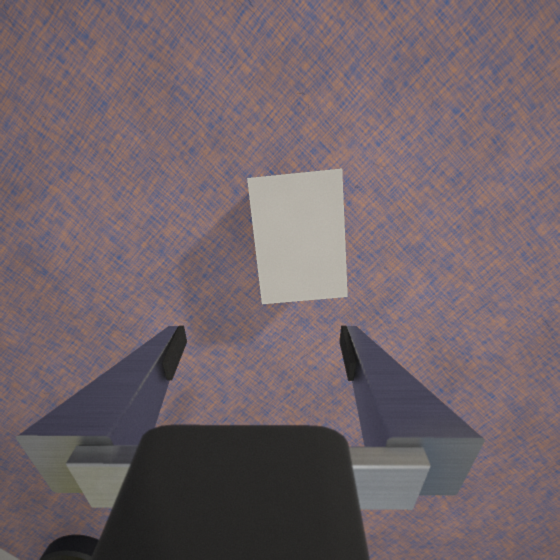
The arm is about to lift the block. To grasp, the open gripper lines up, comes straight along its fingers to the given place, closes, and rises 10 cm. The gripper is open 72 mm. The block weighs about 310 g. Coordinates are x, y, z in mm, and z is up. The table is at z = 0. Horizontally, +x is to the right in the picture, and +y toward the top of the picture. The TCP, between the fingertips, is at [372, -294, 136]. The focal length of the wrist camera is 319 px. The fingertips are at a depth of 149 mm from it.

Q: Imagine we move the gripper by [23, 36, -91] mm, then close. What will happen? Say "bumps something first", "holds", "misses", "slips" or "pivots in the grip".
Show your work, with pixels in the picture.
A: Open fingertips: [252, 233] and [353, 233]
Their height above the table: 45 mm
Way in: clear.
The fingers overlap it by 41 mm from their tips.
Width at the pads: 54 mm
Once gripped, the pads press on it about 5° from head-on.
Weight: about 310 g
Center of mass: [297, 232]
The pads can hold that.
Answer: holds

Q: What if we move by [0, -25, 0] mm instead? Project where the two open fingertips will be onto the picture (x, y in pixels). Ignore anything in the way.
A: [190, 381] and [337, 381]

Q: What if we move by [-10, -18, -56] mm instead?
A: [197, 321] and [307, 321]
